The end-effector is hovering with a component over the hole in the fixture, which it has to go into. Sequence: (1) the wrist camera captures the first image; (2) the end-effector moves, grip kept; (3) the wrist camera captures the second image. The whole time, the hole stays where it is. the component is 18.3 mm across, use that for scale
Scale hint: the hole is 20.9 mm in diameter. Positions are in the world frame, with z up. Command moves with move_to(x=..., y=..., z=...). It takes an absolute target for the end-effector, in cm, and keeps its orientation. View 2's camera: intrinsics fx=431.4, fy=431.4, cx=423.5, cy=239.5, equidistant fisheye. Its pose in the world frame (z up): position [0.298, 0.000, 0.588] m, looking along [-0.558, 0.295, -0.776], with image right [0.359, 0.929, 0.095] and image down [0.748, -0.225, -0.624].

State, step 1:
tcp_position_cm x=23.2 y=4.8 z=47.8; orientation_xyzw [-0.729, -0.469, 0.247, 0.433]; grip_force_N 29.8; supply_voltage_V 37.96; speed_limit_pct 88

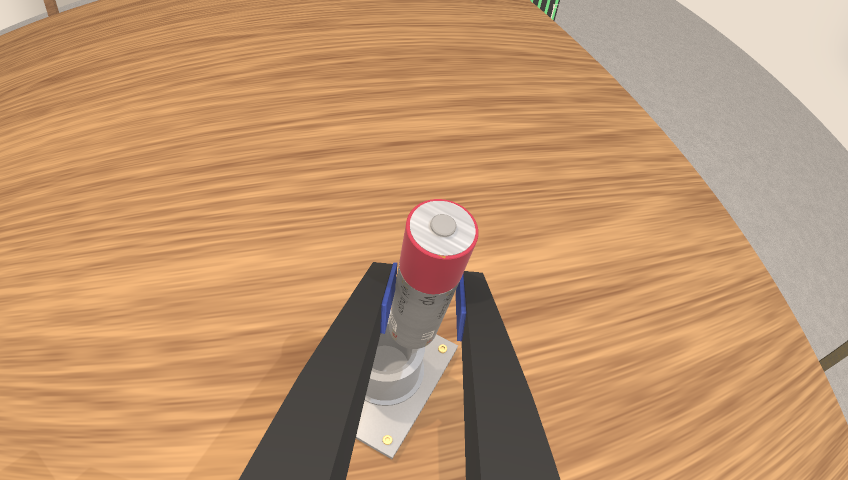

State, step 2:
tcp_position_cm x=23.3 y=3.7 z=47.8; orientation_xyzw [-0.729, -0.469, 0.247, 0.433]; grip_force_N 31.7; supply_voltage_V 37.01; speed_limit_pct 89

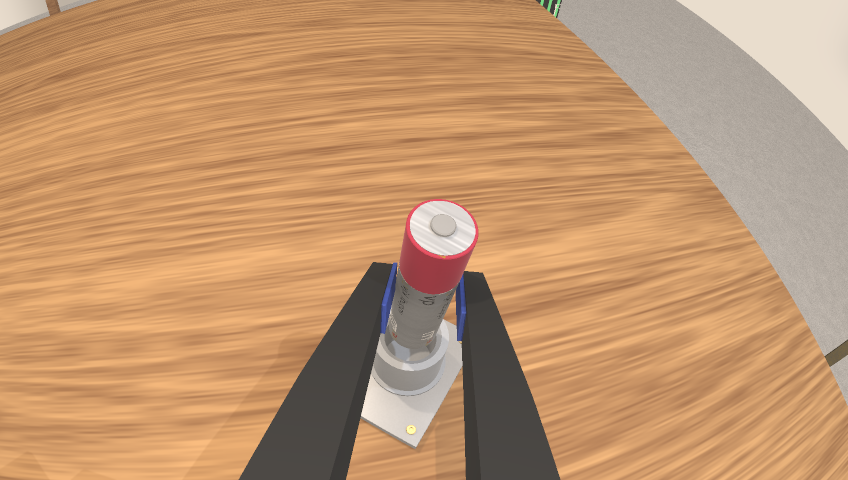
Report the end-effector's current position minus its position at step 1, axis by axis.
x=0.1 y=-1.1 z=0.0

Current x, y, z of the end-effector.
x=23.3 y=3.7 z=47.8
